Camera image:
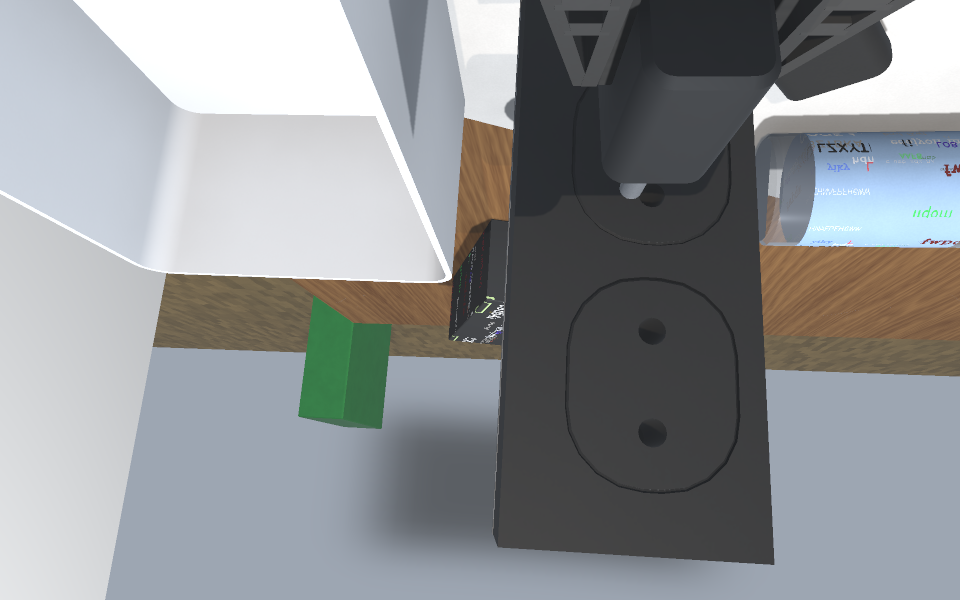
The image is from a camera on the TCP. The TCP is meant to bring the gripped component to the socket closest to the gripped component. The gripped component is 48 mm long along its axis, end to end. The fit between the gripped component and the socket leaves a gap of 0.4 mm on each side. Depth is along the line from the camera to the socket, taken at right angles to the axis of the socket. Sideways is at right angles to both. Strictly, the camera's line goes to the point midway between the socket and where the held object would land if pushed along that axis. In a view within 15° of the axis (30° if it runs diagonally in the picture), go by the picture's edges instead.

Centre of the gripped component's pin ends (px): (627, 145)
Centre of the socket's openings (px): (651, 151)
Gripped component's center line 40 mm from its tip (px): (688, 13)
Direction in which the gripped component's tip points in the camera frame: [0.00, 0.24, 0.97]
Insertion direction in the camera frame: [-0.01, 0.25, 0.97]
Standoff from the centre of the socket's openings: 3.3 mm
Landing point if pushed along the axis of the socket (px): (624, 152)
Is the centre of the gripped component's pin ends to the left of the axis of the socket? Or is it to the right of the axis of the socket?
Left
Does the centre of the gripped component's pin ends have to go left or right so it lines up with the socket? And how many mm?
Right, 4.8 mm
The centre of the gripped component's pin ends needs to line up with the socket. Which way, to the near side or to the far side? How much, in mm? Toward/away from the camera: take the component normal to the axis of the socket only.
Far side, 2.9 mm
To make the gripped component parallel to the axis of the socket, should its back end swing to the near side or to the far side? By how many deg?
Far side, 1 deg
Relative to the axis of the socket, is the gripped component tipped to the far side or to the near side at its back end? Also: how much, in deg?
Near side, 1 deg
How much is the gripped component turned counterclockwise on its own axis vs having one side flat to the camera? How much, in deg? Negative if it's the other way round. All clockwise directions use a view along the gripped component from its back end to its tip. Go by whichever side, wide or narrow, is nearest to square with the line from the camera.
25
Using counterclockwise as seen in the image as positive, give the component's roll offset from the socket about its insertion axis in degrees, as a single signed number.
3
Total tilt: 1 deg
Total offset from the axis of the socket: 5.6 mm
